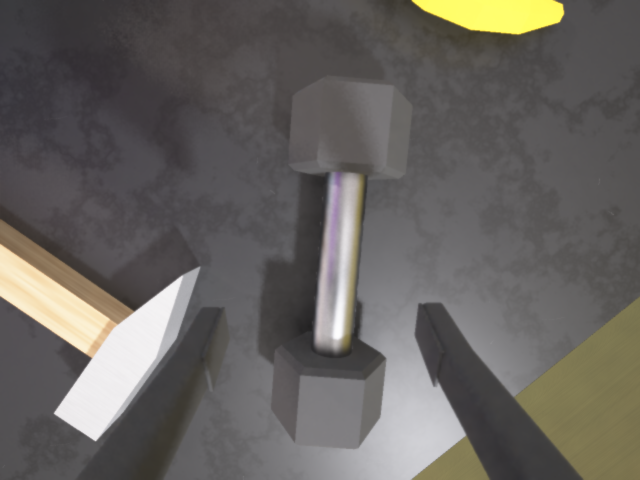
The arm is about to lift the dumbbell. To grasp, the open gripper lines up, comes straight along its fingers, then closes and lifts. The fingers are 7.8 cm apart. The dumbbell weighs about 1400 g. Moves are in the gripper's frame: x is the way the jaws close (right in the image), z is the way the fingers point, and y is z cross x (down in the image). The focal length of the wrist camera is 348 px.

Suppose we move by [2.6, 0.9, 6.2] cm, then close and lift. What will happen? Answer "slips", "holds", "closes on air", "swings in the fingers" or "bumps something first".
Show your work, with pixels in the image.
Open fingertips: [298, 264] and [431, 262]
Their height above the table: 2.1 cm
Way in: clear.
The fingers overlap it by 2.3 cm from their tips.
Width at the pads: 2.3 cm
Once gripped, the pads press on it head-on.
Weight: about 1400 g
Center of mass: [338, 263]
The pads can hold that.
Answer: holds

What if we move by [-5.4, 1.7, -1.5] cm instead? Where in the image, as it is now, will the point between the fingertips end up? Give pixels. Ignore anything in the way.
[186, 382]

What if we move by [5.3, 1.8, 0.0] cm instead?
[444, 352]

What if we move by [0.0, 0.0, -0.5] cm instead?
[322, 329]

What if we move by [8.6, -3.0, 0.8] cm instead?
[538, 244]
